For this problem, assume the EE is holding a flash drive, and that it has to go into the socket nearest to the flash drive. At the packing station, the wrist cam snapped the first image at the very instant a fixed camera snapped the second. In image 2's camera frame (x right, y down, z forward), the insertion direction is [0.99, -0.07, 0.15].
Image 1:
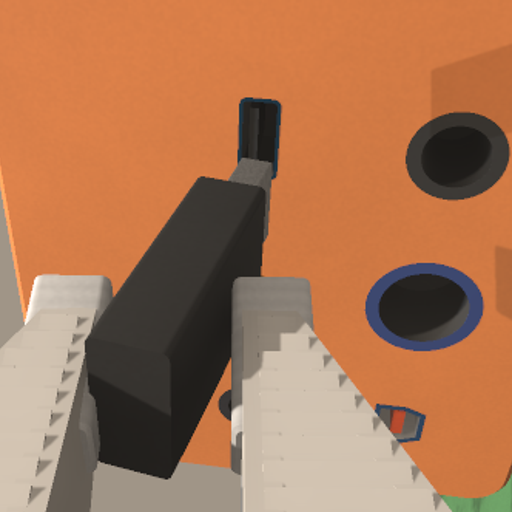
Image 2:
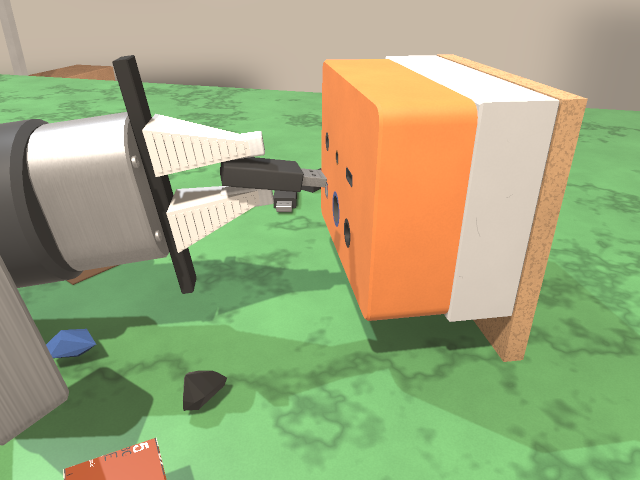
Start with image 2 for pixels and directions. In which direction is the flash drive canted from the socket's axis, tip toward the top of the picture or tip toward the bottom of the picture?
Down
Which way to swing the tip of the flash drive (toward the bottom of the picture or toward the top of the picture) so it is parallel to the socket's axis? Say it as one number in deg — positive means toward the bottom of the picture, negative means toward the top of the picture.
-8
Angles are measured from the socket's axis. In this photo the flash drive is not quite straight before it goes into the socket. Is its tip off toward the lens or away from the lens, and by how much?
Away from the lens, 7°
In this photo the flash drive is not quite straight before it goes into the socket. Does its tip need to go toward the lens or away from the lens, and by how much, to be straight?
Toward the lens, 7°
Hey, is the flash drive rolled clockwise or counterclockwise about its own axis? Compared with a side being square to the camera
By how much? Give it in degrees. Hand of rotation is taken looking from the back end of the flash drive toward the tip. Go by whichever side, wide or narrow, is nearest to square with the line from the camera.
Clockwise, 18°
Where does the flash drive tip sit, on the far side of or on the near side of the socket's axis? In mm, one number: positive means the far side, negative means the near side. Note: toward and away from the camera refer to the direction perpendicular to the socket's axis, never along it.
2.4
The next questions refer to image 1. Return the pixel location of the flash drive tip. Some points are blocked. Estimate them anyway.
(255, 197)
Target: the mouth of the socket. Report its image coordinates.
(258, 140)
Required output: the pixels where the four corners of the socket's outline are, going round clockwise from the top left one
(243, 100), (277, 103), (273, 177), (240, 174)
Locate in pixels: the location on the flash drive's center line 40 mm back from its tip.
(154, 369)
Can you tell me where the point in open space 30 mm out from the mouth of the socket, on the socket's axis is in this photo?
(231, 262)
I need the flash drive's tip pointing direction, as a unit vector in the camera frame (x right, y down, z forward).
[0.31, -0.60, 0.74]
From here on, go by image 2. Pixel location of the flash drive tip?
(323, 178)
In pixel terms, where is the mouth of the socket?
(349, 176)
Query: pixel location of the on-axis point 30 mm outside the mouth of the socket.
(285, 180)
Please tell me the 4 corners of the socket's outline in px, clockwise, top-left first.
(346, 167), (352, 176), (351, 186), (346, 177)
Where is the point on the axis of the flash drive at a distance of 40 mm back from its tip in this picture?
(238, 171)
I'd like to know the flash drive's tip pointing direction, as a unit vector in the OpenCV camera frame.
[0.96, 0.05, 0.28]
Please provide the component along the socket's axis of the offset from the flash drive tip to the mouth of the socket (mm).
12.0 mm
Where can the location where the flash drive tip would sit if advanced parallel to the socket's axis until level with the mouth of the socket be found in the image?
(348, 177)
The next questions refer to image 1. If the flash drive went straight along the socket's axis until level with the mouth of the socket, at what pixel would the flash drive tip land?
(264, 153)
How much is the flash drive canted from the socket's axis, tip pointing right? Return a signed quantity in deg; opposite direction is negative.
10
